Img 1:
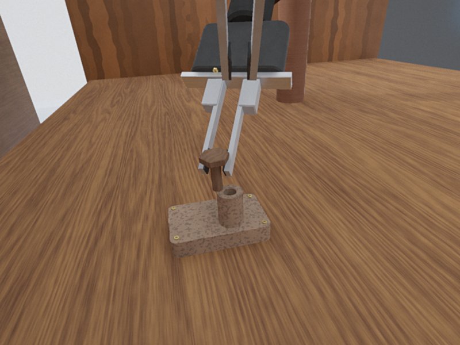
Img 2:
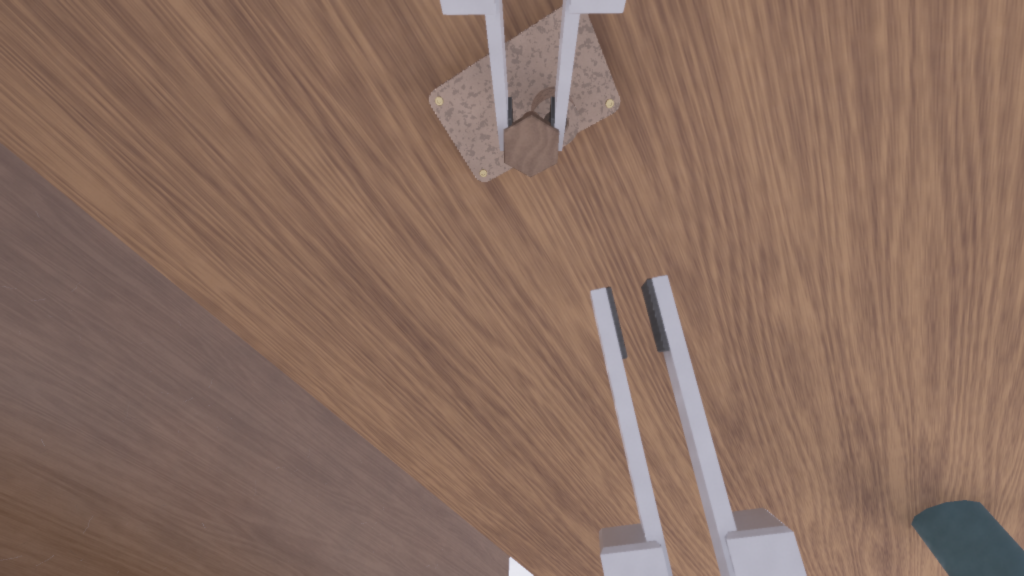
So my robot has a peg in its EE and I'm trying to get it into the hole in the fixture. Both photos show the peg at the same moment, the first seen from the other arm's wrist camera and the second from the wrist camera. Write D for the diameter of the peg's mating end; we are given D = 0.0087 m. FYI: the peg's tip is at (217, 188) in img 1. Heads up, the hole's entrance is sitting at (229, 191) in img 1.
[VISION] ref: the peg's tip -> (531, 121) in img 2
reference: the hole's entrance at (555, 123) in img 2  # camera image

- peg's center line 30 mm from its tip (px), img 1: (214, 157)
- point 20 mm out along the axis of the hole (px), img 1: (228, 169)
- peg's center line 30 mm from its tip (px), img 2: (531, 145)
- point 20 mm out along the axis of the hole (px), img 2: (557, 134)
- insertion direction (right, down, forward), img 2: [0.03, -0.56, 0.83]
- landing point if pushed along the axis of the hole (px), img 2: (531, 120)
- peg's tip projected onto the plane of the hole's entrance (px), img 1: (217, 189)
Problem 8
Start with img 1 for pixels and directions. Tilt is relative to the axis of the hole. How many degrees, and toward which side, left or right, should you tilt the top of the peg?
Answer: 2 degrees, right
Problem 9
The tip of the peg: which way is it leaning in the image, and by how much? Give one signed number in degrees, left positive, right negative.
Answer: -2°
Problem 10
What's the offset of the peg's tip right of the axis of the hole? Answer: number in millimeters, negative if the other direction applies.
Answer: -10
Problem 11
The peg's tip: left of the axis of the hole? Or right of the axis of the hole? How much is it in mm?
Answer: left, 10 mm
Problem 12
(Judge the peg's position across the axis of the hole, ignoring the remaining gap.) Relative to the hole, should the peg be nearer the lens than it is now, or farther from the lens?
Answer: Nearer
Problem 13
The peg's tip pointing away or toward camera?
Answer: away
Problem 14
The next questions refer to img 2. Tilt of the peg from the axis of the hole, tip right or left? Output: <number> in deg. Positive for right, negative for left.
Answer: 0
